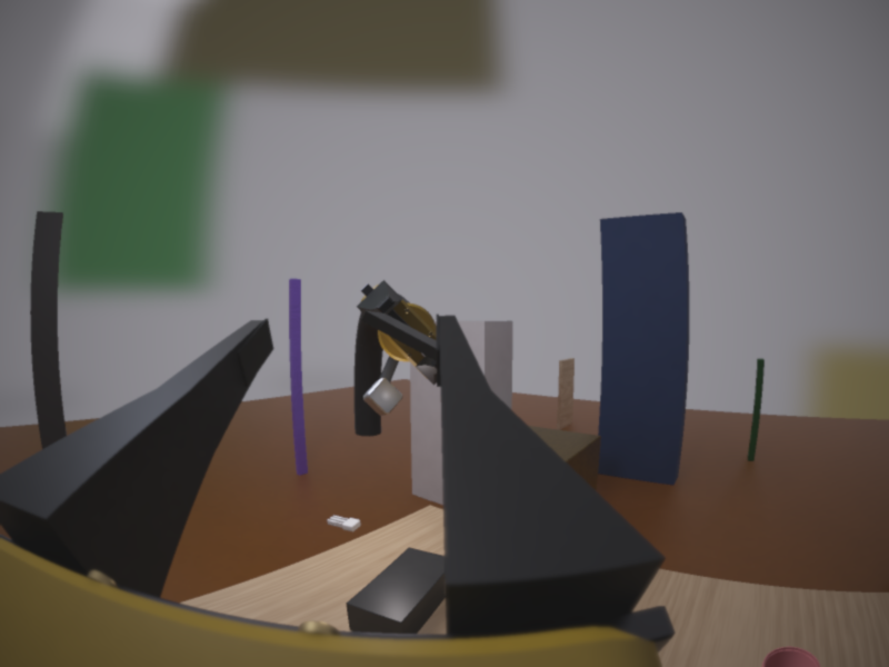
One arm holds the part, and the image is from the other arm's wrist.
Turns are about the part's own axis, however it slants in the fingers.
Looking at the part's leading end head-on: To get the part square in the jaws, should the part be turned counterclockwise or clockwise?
Clockwise
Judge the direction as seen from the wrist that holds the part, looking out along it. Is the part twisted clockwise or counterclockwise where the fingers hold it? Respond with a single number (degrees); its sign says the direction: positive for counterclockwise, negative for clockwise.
-18
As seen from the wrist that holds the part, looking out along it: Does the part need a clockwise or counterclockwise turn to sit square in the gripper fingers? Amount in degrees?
18° counterclockwise
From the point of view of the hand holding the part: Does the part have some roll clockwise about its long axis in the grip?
Yes
